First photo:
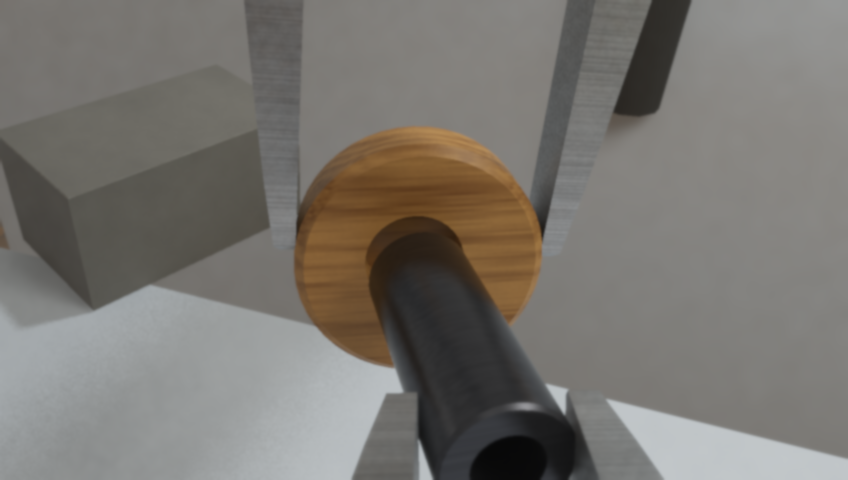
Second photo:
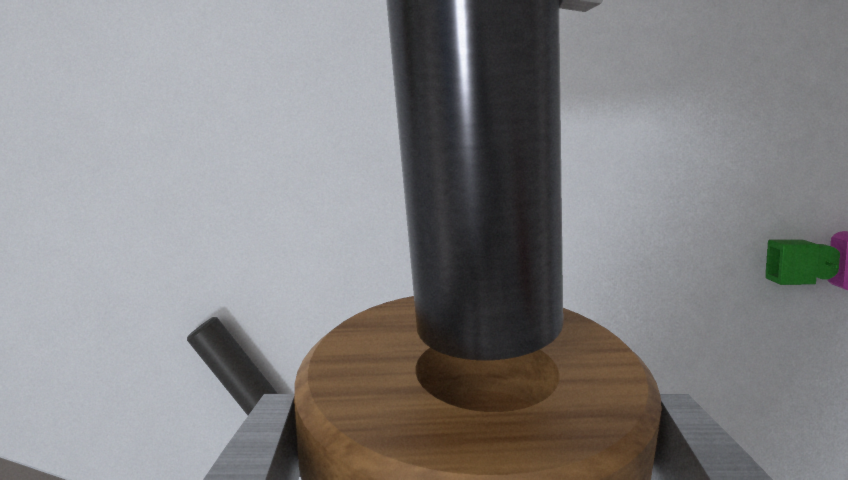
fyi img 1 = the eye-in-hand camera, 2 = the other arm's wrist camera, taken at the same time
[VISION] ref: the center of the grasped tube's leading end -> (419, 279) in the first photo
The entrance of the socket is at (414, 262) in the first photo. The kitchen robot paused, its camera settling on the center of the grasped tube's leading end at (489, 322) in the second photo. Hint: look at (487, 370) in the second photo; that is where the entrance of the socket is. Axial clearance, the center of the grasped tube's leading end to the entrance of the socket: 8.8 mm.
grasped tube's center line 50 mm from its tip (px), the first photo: (484, 416)
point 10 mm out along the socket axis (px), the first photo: (420, 281)
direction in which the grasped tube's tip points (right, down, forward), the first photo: [-0.22, -0.41, 0.88]
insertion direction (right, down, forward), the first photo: [-0.13, -0.41, 0.90]
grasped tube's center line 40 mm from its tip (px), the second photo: (475, 67)
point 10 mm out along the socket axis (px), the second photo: (489, 315)
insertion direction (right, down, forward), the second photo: [-0.01, 0.92, 0.38]
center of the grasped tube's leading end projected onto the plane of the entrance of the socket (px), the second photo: (487, 370)
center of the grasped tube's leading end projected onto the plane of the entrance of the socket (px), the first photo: (414, 262)

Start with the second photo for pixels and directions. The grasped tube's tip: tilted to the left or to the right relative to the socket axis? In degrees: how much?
right, 5°

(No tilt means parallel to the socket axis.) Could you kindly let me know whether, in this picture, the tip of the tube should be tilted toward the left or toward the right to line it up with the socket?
The tip should be tilted toward the left.
